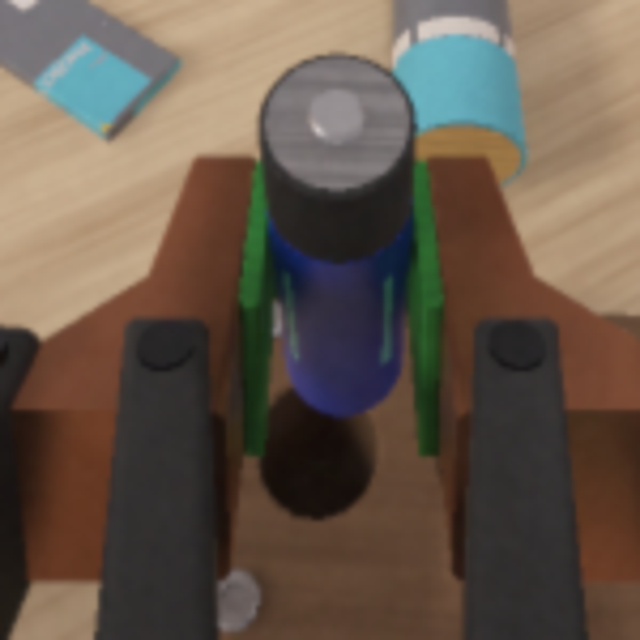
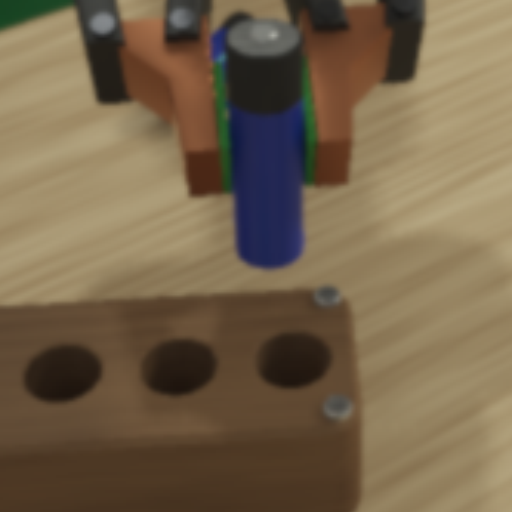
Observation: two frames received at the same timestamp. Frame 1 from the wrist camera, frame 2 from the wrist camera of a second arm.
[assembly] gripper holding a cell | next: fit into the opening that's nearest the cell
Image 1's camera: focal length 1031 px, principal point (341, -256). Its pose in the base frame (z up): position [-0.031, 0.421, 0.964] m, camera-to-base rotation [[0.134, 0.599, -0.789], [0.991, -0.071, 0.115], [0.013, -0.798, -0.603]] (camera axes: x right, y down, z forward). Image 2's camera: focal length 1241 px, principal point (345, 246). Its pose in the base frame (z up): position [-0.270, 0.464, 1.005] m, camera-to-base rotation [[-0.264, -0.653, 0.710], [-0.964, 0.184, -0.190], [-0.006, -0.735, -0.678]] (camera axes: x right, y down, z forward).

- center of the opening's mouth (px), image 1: (317, 445)
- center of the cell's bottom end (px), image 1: (344, 349)
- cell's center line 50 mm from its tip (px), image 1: (337, 120)
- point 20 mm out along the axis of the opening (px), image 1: (317, 384)
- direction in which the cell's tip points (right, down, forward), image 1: [0.01, 0.78, 0.63]
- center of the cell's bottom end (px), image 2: (269, 247)
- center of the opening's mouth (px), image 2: (292, 358)
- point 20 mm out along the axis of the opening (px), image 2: (288, 294)
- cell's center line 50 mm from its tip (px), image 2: (263, 36)
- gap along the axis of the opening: 33.0 mm
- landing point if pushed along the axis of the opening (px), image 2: (276, 356)
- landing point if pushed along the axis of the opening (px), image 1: (340, 454)

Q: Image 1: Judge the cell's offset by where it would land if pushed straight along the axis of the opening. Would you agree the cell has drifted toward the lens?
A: Yes

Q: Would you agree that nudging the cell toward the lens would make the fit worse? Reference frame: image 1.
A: Yes

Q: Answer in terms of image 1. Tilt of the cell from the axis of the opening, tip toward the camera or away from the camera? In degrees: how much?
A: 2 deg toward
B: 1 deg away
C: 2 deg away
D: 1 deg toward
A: C

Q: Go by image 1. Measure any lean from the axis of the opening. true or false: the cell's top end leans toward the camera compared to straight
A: true

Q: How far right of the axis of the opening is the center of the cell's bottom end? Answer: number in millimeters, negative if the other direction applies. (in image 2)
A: -3.3

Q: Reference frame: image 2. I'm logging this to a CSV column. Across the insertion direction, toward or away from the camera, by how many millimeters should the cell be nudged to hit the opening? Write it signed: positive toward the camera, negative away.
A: 1.0
